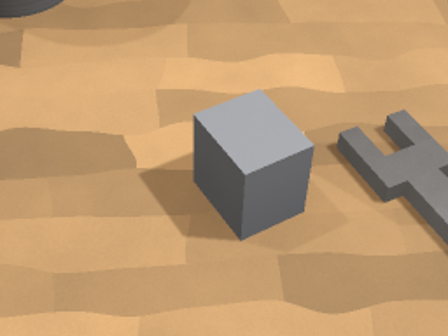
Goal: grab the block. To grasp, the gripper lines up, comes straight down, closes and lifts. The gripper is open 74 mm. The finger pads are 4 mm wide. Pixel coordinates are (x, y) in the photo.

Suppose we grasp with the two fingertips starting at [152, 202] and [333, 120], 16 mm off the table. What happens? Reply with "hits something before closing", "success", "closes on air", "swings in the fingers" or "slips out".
success
